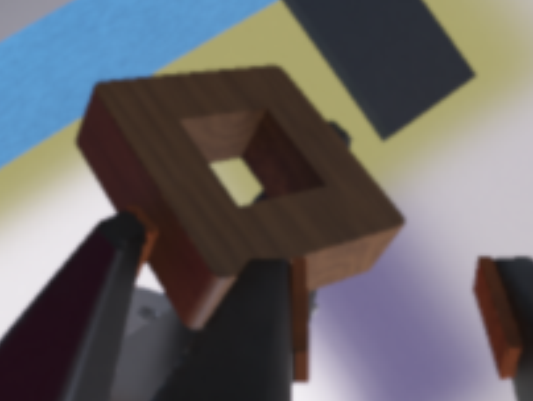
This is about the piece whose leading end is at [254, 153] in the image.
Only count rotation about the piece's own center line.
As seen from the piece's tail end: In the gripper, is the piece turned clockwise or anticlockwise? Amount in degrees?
Anticlockwise, 12°
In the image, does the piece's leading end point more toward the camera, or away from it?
Toward
